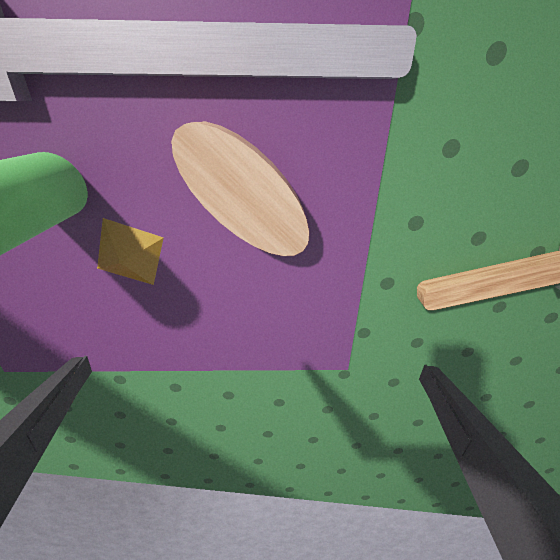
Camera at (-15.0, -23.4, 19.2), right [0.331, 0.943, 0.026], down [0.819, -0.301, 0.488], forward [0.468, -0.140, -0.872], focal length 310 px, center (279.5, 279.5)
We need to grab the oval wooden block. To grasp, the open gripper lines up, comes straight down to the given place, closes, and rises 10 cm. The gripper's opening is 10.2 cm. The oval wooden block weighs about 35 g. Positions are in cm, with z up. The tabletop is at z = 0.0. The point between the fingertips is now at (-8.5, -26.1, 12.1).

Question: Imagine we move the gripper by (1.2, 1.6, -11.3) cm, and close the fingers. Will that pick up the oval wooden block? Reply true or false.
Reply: false
